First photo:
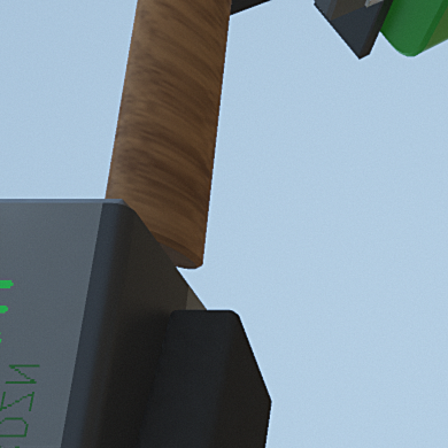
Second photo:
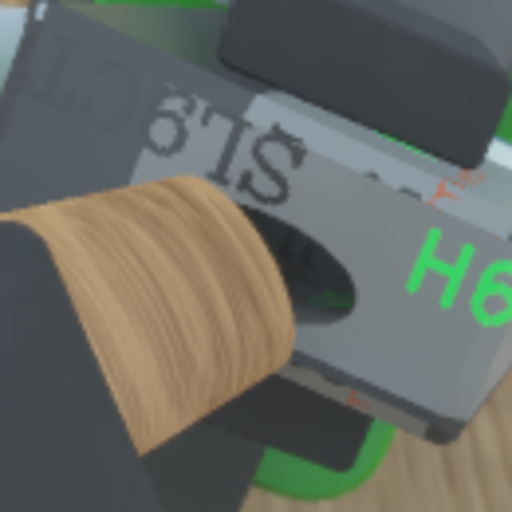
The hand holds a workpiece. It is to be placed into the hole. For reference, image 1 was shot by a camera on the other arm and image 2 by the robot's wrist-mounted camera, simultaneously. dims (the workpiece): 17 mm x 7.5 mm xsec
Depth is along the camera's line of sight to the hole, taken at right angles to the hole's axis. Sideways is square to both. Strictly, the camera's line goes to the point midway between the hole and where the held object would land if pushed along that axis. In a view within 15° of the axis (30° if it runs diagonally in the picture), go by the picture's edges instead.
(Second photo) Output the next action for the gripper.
Roll the workpiece 38° anticlockwise, as seen from its rear end. Then guide it straight in.
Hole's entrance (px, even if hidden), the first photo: (148, 289)
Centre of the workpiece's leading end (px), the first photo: (154, 250)
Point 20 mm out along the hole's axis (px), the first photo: (163, 182)
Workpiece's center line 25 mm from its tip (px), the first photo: (171, 121)
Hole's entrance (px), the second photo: (257, 262)
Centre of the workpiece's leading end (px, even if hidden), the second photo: (231, 271)
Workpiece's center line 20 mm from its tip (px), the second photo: (157, 302)
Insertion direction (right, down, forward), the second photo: [0.03, -0.24, 0.97]
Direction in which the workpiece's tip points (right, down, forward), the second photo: [0.04, -0.23, 0.97]
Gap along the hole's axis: 6.9 mm
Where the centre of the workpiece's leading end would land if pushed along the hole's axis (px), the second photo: (252, 262)
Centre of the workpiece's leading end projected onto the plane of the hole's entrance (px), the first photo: (148, 288)
